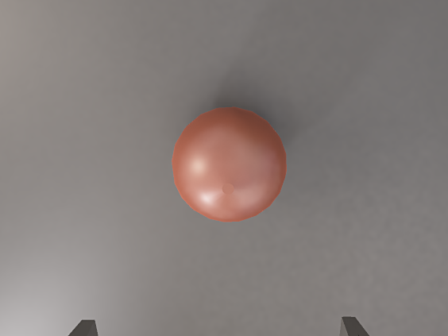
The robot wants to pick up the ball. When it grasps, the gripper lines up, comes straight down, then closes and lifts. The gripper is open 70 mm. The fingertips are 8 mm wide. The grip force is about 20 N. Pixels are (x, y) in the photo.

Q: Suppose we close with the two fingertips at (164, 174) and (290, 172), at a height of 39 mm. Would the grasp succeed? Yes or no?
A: Yes
